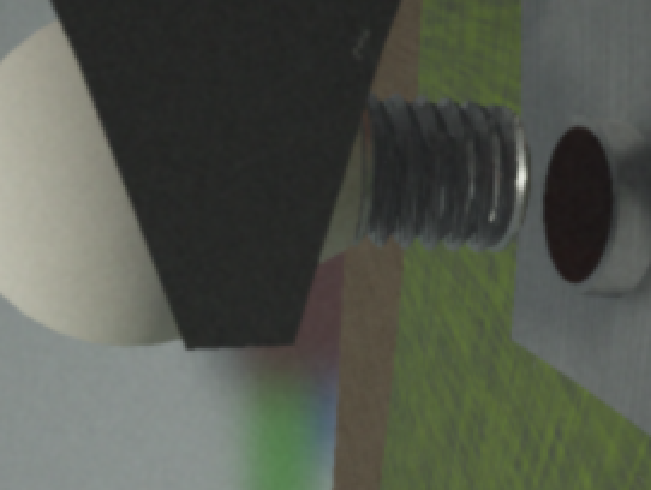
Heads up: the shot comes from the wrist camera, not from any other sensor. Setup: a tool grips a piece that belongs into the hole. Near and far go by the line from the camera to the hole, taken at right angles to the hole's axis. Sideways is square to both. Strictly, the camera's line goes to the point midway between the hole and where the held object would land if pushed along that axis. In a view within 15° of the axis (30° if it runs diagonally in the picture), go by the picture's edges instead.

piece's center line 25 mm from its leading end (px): (353, 169)
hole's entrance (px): (574, 204)
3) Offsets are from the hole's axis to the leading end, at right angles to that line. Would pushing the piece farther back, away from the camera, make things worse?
Yes
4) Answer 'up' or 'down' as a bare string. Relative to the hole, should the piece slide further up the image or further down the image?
down
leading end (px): (503, 179)
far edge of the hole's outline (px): (543, 200)
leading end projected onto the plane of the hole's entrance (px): (559, 185)
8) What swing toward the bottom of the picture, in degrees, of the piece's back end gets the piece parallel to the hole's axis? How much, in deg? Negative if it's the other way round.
1
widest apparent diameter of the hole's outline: 158 px
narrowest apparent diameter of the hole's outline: 70 px
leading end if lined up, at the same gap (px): (516, 198)
